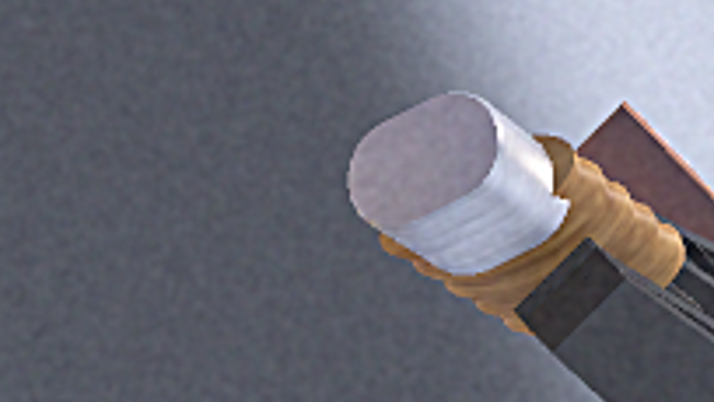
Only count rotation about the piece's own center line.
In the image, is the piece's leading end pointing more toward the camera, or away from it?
Toward

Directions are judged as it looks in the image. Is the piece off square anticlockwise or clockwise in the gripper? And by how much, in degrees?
Clockwise, 21°

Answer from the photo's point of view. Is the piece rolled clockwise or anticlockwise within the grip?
Clockwise
